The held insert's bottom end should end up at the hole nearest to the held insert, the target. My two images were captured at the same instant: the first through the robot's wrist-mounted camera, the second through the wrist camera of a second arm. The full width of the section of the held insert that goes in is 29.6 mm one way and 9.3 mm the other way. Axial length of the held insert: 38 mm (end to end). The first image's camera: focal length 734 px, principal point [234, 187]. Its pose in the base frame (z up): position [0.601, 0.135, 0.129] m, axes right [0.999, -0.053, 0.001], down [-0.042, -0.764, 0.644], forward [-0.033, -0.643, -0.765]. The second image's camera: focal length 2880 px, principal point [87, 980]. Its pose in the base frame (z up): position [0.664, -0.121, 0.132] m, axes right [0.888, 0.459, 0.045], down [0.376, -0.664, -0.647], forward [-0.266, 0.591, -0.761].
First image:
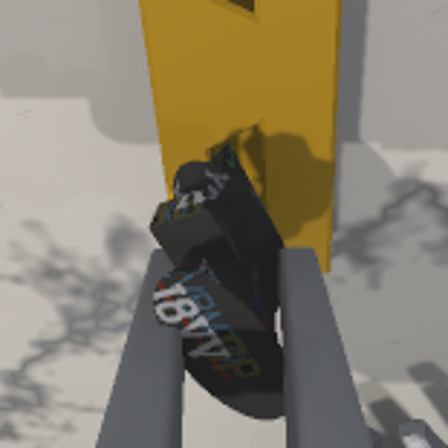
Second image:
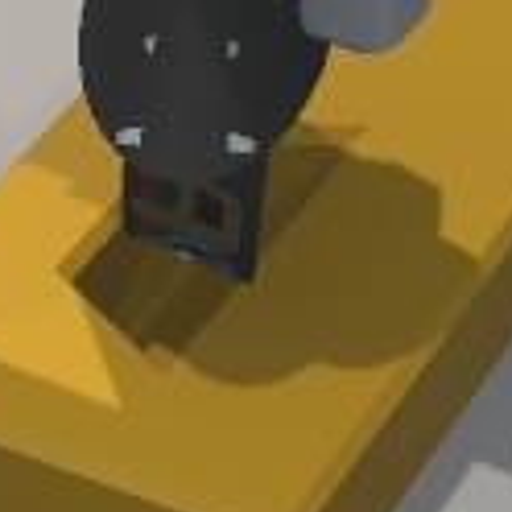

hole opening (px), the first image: [237, 188]
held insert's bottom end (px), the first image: [237, 200]
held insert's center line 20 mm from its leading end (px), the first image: [232, 272]
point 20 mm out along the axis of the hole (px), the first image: [238, 257]
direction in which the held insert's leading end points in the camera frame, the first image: [0.04, -0.64, 0.76]
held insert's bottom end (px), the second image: [203, 163]
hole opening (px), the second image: [196, 219]
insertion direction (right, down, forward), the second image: [-0.05, 0.65, 0.76]
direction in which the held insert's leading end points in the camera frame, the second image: [-0.01, 0.67, 0.75]
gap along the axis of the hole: 4.3 mm
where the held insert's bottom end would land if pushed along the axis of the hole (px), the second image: [198, 216]
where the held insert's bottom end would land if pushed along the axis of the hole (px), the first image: [237, 186]
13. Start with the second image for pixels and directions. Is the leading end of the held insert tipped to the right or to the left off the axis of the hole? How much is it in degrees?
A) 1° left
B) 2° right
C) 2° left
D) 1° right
B
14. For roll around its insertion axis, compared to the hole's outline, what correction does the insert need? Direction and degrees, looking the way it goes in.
Clockwise 21°
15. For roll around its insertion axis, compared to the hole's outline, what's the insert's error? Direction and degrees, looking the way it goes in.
Counterclockwise 21°
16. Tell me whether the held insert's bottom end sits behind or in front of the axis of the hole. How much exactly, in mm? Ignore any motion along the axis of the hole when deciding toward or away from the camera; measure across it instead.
0.4 mm behind
